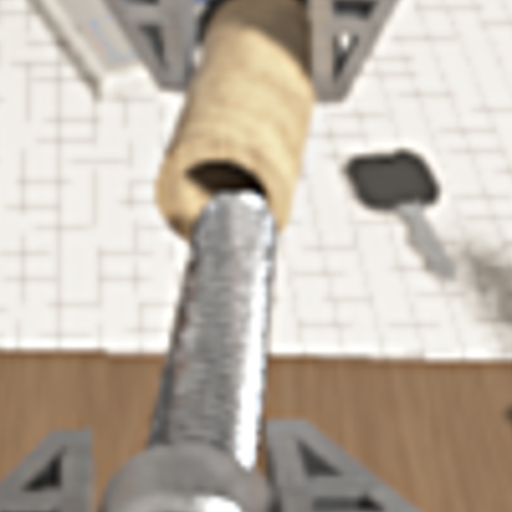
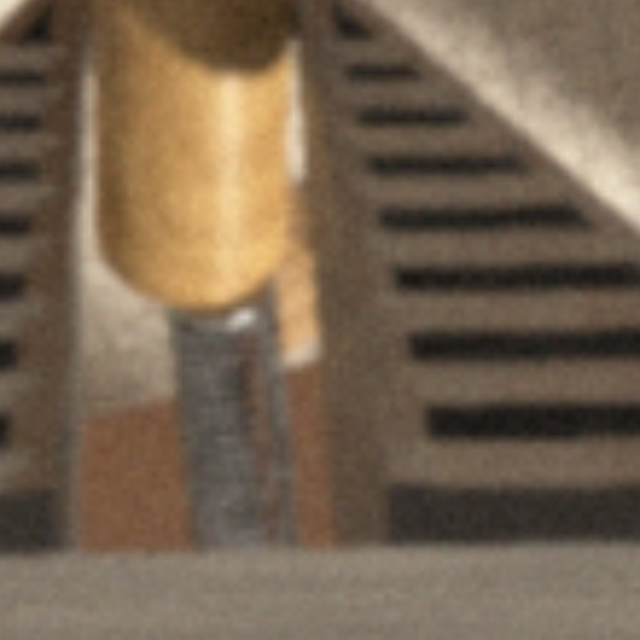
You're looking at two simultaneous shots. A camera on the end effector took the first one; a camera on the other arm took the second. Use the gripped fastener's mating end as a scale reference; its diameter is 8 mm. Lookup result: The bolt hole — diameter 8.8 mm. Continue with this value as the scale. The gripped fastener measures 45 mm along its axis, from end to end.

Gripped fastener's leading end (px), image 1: [236, 230]
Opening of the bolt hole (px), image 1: [222, 198]
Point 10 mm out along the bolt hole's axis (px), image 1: [203, 265]
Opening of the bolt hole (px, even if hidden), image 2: [190, 226]
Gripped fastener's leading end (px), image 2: [219, 278]
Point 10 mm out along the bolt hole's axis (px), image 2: [189, 337]
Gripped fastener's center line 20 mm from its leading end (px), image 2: [243, 517]
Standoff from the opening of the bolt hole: 5 mm
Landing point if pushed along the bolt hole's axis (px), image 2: [220, 225]
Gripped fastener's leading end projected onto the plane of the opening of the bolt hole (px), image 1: [244, 200]
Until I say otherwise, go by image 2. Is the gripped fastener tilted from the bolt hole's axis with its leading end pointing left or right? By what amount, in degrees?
Left, 5 deg
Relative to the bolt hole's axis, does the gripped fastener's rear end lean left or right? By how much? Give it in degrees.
Right, 5 deg
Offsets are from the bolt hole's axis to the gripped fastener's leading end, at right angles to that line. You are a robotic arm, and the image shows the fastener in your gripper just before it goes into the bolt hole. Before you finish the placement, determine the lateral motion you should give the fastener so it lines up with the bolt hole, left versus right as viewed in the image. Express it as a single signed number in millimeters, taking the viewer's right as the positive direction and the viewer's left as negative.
-2 mm
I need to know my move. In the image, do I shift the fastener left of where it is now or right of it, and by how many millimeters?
Left of it, 2 mm
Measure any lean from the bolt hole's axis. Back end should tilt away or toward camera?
away
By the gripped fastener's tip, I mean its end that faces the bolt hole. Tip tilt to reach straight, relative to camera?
7° toward the camera.
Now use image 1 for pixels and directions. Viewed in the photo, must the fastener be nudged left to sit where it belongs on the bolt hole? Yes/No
Yes
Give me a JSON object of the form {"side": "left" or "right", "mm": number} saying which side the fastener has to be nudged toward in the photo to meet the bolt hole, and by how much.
{"side": "left", "mm": 2}
